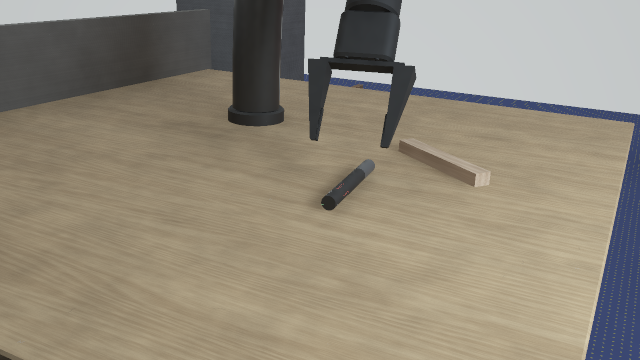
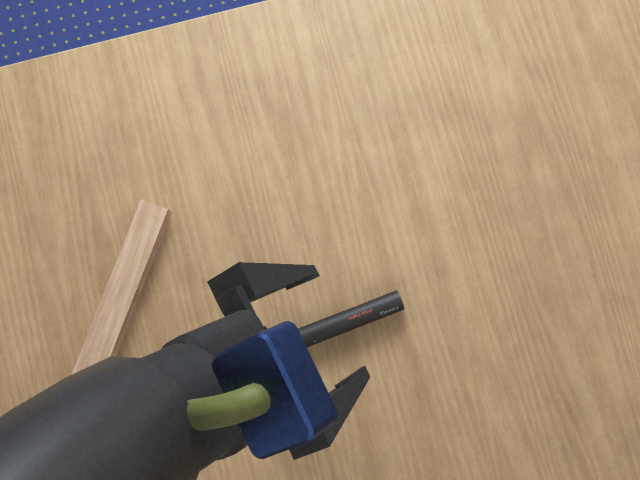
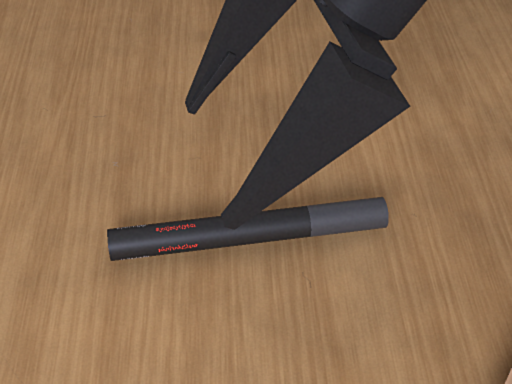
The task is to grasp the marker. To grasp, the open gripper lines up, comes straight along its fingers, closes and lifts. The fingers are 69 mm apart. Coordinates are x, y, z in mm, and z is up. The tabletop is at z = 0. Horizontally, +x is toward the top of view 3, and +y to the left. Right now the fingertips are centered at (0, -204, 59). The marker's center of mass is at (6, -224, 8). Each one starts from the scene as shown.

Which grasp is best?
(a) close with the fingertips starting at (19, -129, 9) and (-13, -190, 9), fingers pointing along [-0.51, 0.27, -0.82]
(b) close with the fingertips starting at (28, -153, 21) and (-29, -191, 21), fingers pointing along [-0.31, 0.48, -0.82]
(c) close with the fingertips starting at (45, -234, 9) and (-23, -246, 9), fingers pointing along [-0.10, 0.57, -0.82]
(c)

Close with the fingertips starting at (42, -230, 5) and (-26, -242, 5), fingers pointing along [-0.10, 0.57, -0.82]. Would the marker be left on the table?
No

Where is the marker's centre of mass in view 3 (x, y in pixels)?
(250, 228)

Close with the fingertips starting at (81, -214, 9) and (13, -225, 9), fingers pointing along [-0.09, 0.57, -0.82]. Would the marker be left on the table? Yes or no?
Yes

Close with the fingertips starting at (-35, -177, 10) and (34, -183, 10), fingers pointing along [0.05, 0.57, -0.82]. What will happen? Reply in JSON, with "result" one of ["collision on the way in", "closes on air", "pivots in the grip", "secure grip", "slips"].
{"result": "secure grip"}

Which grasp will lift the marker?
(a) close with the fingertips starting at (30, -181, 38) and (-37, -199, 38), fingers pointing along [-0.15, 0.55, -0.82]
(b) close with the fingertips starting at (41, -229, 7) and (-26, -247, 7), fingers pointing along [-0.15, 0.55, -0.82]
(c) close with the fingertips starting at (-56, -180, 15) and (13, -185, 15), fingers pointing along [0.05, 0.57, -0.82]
(b)
